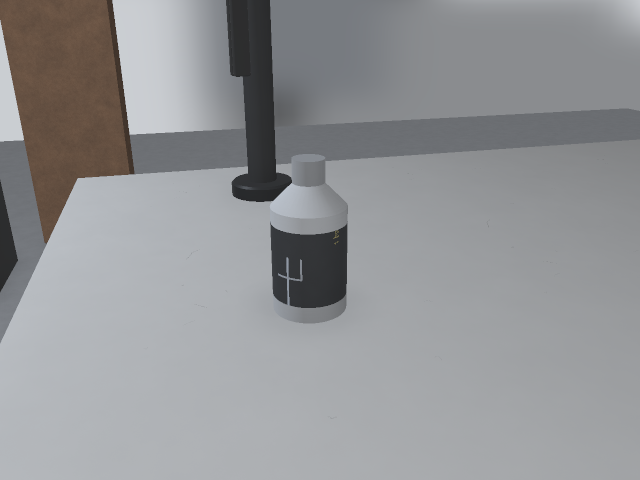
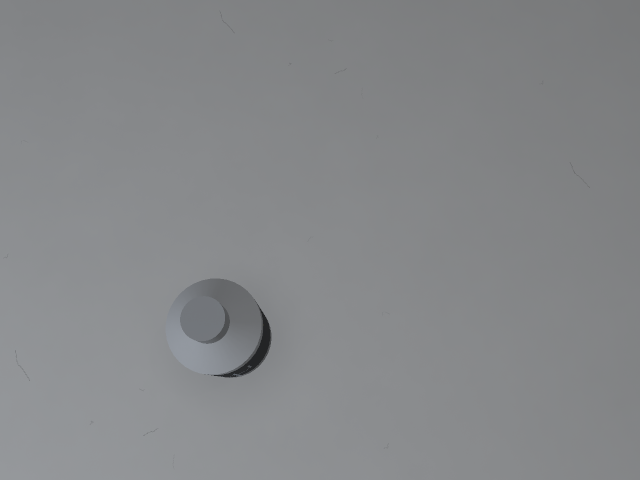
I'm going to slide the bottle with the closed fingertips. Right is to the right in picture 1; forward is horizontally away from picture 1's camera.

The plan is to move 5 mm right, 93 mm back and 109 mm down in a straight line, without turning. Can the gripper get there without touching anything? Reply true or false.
true
